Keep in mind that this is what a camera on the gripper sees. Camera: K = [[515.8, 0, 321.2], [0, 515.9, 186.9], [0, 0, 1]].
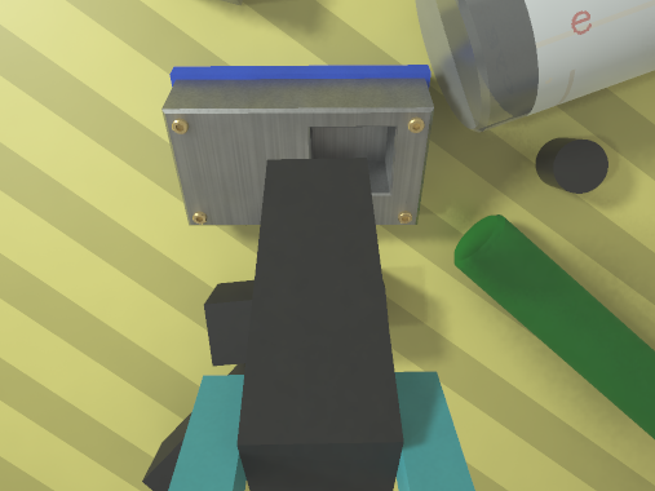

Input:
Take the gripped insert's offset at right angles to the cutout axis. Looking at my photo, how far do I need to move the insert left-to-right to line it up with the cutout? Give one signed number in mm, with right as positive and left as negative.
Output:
+10 mm
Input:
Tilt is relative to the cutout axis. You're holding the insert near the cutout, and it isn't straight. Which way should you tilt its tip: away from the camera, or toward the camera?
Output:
away
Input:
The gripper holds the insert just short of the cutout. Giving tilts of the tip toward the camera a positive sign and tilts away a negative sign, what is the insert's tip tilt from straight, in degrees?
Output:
+2.5°
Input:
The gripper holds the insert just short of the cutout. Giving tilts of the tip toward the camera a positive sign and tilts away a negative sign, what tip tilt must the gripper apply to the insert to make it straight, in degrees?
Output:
-2.5°
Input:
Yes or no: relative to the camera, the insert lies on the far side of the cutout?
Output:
No
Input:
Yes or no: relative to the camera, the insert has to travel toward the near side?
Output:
No
